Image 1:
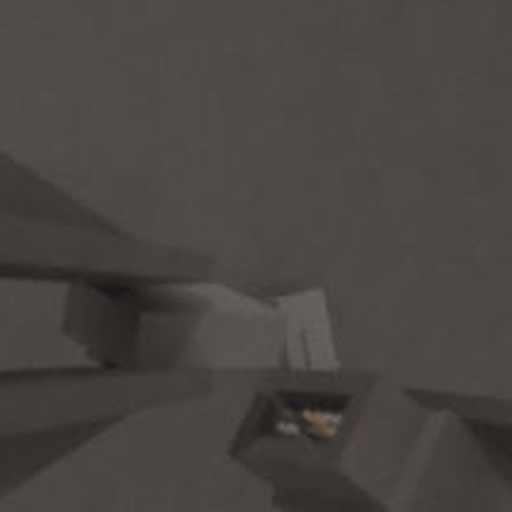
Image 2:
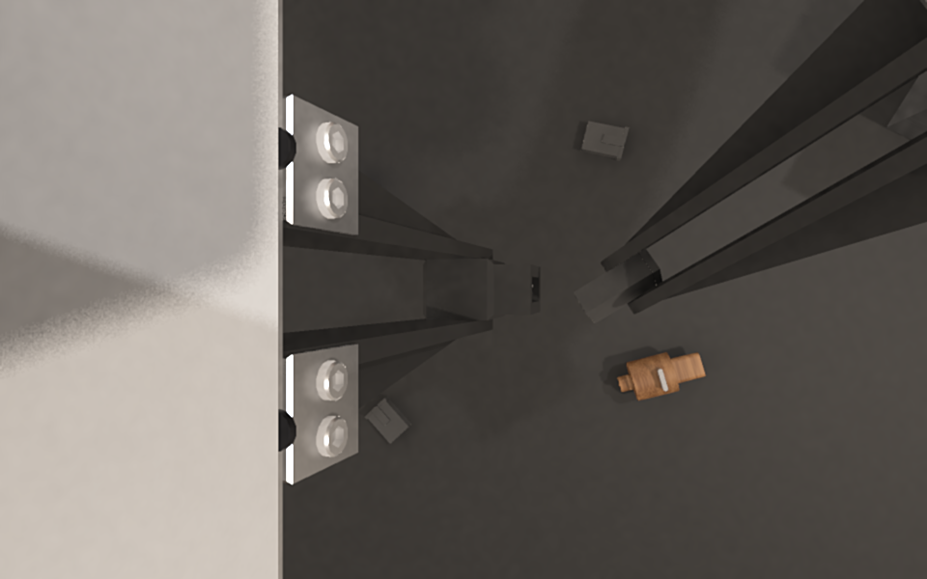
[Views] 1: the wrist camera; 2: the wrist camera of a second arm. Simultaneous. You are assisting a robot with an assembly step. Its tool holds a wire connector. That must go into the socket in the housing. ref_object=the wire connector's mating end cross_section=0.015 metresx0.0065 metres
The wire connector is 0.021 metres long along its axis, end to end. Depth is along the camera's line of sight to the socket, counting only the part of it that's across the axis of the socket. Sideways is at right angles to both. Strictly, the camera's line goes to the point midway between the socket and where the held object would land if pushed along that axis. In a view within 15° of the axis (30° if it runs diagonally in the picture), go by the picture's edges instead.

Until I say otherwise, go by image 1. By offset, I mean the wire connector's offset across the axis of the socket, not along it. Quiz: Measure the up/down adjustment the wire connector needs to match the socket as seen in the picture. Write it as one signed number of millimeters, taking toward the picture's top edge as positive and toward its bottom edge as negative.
-4.9 mm
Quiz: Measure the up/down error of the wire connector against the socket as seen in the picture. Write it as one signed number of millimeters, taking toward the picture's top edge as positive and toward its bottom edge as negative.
+4.9 mm
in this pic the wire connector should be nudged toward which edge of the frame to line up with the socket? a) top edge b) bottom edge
b
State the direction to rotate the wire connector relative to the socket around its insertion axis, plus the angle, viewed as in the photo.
counterclockwise, 15°
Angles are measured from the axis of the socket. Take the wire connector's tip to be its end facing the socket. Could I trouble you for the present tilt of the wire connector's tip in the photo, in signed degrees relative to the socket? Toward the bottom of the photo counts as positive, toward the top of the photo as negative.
-30°
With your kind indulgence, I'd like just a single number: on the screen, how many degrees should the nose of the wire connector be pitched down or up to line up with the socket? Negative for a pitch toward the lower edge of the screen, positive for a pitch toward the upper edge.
-30°
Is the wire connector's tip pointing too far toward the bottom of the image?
No
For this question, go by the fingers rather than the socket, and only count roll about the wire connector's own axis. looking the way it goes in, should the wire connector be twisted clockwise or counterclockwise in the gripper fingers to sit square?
counterclockwise
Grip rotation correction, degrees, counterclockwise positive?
+15°
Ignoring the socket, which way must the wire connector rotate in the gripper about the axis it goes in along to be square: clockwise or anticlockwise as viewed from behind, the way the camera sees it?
anticlockwise
